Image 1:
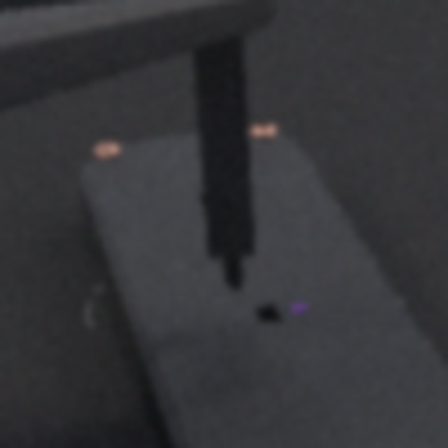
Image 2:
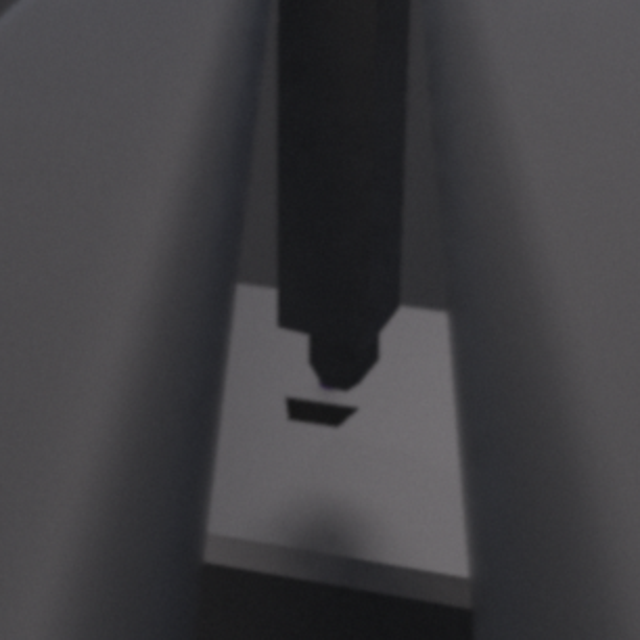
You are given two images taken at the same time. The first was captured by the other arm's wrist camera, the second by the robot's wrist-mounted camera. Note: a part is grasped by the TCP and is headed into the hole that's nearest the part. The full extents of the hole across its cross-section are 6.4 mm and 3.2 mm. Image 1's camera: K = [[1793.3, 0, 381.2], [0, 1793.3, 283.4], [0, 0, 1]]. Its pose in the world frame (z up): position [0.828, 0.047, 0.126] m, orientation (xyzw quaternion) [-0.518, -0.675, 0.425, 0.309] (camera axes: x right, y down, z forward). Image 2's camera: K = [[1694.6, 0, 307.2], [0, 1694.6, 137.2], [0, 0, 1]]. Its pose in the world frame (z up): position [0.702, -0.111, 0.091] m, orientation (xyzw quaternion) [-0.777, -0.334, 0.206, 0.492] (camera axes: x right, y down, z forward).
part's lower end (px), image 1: (234, 285)
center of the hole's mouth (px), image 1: (268, 314)
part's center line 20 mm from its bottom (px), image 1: (224, 148)
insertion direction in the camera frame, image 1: [0.02, 0.89, 0.45]
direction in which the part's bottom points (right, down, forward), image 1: [0.02, 0.89, 0.45]
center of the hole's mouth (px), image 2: (317, 412)
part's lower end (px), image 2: (337, 384)
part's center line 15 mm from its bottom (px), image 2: (341, 212)
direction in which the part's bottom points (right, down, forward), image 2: [-0.01, 0.90, 0.43]
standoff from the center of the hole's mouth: 7 mm
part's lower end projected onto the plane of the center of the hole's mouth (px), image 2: (336, 454)
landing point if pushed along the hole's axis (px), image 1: (236, 328)
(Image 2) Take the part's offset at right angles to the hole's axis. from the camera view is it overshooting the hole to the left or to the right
to the right
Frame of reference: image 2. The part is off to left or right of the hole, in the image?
Right
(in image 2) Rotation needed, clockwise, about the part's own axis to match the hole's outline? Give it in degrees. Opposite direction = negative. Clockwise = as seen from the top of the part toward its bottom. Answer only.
-10
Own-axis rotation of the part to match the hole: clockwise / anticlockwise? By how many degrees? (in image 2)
anticlockwise, 10°
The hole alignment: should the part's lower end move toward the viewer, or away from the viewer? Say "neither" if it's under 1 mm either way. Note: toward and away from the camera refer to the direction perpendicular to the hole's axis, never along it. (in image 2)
away
